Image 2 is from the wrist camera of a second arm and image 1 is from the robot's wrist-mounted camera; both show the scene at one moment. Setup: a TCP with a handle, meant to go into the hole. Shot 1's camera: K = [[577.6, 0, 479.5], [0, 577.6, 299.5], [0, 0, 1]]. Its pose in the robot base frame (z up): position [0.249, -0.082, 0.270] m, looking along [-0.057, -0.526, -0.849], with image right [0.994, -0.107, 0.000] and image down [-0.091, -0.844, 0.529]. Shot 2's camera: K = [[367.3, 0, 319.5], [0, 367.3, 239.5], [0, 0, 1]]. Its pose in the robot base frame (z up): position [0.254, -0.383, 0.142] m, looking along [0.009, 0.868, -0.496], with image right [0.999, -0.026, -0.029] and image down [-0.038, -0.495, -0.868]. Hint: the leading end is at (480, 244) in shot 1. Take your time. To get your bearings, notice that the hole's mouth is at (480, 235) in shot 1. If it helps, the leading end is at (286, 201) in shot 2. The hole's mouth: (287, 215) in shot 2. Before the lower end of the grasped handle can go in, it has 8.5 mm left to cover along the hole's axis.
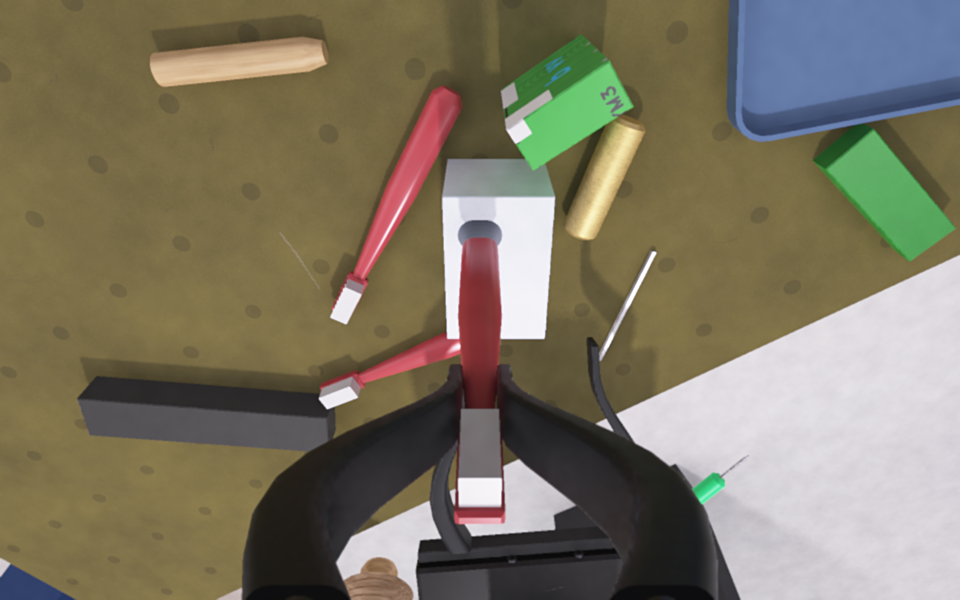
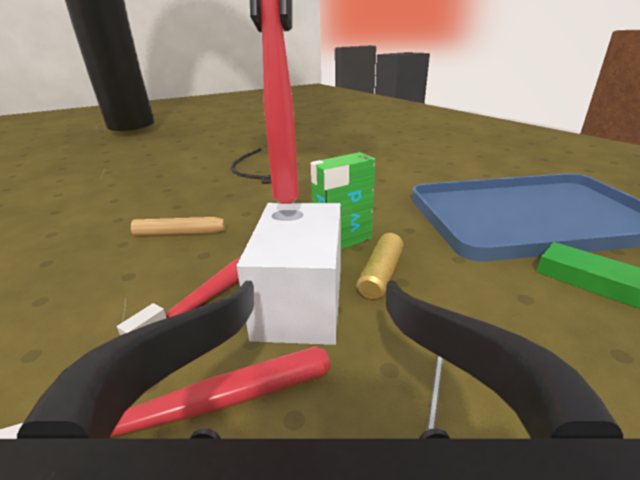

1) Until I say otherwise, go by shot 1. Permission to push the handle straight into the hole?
Yes. It's lined up and straight, so push it straight in.
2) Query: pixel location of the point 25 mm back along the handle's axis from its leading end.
(480, 274)
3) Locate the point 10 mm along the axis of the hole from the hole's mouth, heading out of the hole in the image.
(480, 246)
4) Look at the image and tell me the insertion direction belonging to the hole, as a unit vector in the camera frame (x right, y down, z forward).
[0.00, -0.53, 0.85]
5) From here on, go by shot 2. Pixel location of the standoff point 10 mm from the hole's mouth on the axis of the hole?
(286, 199)
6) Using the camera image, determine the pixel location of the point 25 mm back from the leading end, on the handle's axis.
(282, 159)
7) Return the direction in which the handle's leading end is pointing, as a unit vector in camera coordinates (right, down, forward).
[0.03, 0.87, 0.50]
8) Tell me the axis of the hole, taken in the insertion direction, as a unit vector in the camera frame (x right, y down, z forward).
[0.03, 0.87, 0.50]
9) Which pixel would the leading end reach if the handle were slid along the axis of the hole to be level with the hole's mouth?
(287, 215)
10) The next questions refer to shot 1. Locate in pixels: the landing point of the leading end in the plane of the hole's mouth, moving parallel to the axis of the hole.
(480, 235)
